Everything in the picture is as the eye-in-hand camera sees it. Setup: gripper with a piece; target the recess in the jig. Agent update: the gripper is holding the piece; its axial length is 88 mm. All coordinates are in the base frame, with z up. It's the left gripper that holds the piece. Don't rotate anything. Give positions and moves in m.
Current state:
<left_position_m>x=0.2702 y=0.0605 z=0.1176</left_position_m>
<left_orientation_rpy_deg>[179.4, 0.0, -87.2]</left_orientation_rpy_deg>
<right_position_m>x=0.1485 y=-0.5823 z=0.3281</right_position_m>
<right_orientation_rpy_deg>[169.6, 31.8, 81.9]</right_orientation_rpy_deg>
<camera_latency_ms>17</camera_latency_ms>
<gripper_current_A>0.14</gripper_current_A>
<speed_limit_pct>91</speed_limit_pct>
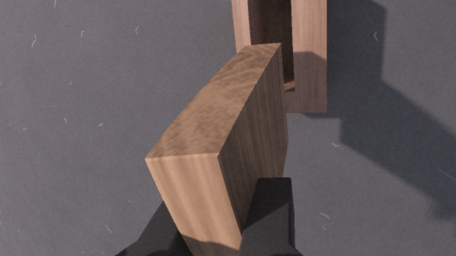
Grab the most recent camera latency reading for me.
17 ms
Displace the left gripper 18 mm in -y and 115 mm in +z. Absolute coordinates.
x=0.2702 y=0.0425 z=0.2326
